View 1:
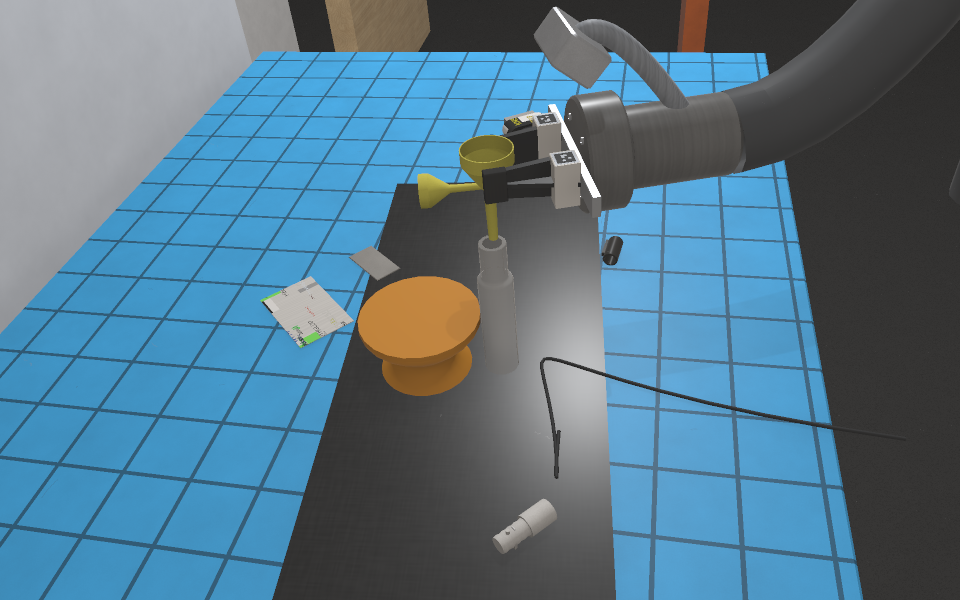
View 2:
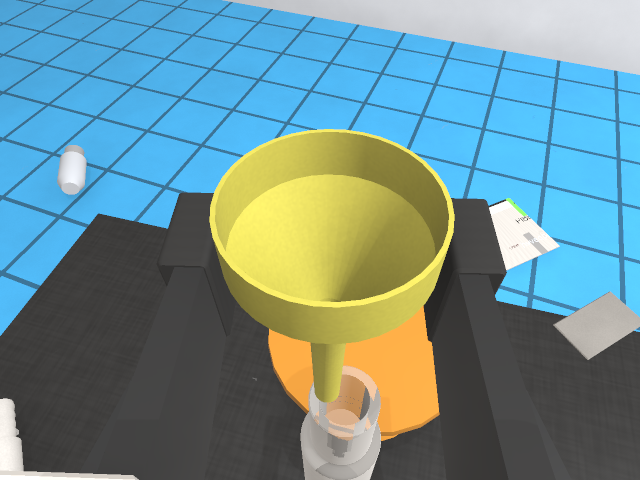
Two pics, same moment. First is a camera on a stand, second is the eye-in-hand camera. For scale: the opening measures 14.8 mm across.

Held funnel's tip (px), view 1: (493, 237)
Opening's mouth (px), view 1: (492, 242)
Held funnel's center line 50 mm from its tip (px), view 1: (488, 178)
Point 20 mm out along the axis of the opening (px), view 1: (490, 220)
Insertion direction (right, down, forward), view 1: [0.08, 0.76, 0.65]
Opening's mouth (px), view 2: (344, 399)
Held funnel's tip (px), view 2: (327, 390)
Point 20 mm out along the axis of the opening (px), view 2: (347, 369)
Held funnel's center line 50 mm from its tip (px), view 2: (329, 288)
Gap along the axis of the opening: 7.9 mm
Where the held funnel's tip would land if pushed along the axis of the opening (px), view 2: (326, 400)
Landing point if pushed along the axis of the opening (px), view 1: (494, 246)

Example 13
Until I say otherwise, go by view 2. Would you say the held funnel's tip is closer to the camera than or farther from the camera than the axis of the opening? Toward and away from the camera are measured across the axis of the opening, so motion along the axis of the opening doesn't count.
Closer

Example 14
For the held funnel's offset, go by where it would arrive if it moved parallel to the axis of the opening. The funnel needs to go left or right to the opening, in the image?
Right
